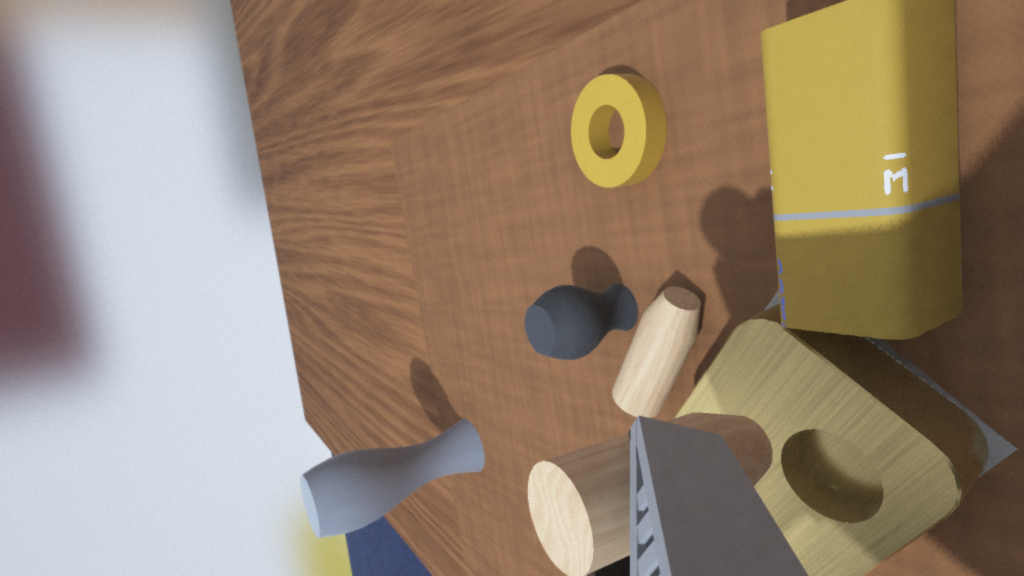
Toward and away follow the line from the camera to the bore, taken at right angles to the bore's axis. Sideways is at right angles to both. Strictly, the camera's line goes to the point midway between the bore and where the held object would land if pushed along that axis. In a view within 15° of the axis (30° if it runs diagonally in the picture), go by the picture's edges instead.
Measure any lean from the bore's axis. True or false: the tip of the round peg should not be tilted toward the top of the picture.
False
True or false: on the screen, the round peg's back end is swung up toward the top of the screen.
True
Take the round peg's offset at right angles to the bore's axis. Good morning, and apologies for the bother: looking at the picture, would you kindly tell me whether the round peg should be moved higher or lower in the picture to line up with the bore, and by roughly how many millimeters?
Lower, by 15.0 mm
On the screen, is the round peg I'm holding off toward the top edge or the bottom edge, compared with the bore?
top
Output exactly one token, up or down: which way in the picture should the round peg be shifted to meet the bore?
down
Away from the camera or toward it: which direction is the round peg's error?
Toward the camera.
